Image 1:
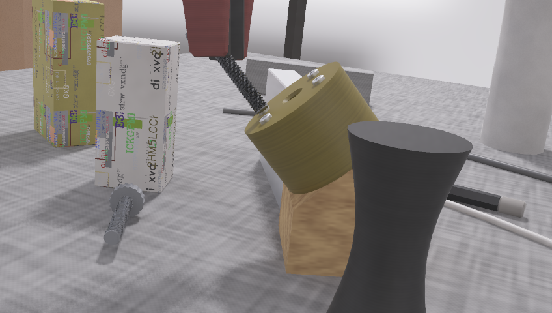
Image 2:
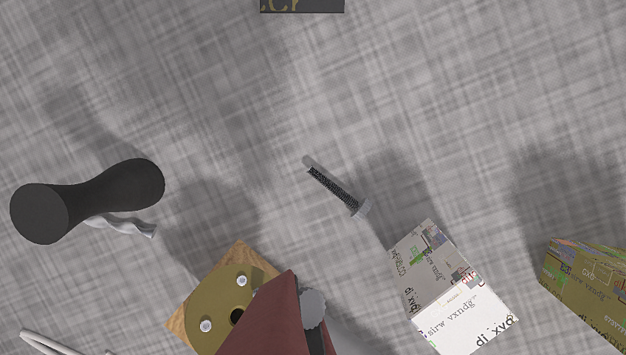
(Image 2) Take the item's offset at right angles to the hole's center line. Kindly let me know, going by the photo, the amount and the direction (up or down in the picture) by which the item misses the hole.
Up, 9.7 mm
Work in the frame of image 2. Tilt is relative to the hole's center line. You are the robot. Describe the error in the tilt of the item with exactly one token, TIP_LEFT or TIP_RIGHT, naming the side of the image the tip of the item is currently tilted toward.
TIP_LEFT
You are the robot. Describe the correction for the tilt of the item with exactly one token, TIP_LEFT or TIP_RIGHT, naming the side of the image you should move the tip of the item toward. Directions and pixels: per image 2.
TIP_RIGHT
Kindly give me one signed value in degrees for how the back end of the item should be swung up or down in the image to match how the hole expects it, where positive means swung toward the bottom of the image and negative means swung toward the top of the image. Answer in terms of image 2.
-10°
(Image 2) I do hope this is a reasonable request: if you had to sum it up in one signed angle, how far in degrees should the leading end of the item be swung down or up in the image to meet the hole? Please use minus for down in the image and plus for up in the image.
-10°
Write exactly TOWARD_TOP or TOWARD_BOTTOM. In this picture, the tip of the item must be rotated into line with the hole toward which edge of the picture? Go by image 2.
TOWARD_BOTTOM
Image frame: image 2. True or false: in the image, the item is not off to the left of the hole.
True
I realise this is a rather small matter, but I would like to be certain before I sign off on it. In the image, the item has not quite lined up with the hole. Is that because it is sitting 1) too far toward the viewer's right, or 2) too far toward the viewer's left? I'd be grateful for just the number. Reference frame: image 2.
1
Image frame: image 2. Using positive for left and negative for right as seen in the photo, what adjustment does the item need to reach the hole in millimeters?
+7.6 mm
